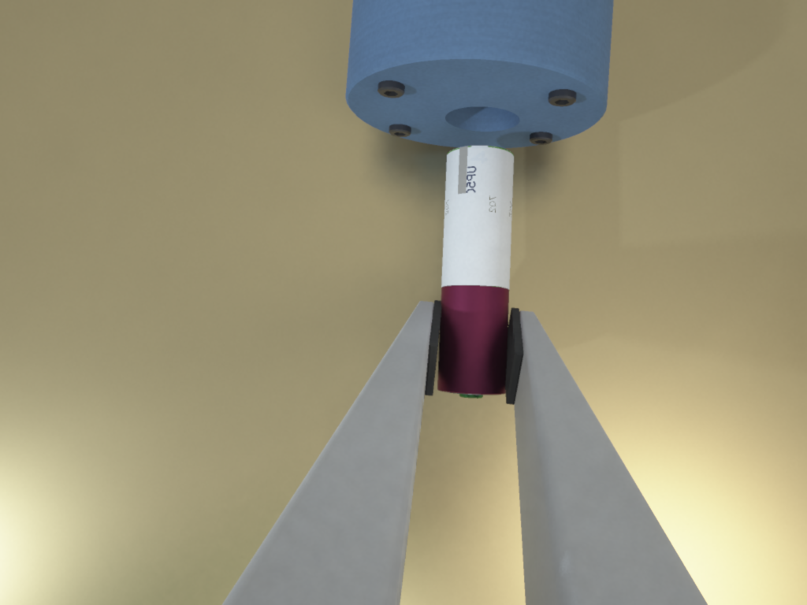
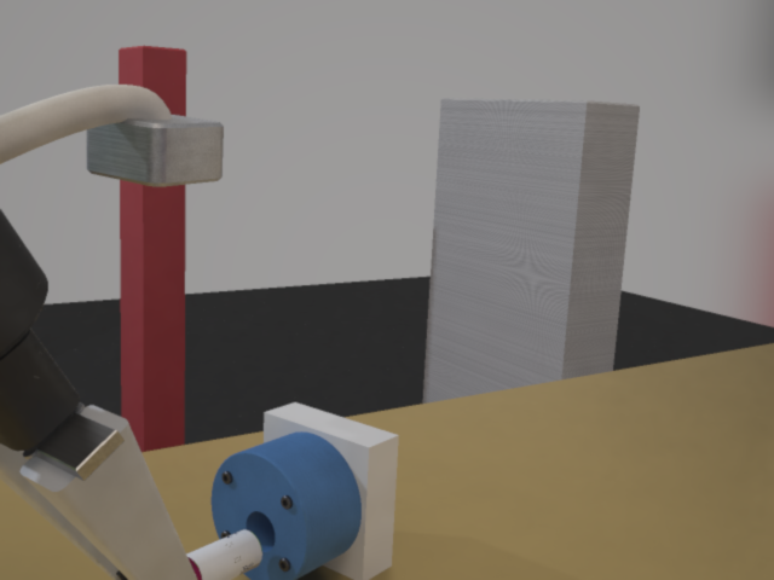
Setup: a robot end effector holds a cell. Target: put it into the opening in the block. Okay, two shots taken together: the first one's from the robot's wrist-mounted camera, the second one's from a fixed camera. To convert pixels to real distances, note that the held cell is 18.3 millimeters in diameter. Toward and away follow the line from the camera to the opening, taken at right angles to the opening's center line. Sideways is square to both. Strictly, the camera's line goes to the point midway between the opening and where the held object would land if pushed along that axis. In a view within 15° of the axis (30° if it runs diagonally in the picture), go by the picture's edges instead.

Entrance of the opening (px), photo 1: (482, 119)
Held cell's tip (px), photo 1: (480, 155)
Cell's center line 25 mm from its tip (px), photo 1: (476, 244)
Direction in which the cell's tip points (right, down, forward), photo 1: [0.05, -1.00, 0.07]
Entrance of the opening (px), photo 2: (260, 531)
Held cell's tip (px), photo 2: (248, 548)
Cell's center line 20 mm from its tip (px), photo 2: (217, 563)
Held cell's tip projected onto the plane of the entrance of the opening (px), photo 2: (260, 542)
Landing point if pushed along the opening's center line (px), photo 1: (482, 126)
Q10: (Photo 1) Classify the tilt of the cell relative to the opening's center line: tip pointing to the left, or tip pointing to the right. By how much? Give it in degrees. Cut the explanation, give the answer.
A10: 1.8 deg left
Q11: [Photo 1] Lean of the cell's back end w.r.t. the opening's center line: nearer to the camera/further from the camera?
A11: Nearer
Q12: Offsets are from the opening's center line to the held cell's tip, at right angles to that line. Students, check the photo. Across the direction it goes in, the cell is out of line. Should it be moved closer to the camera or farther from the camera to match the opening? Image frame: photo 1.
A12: Closer
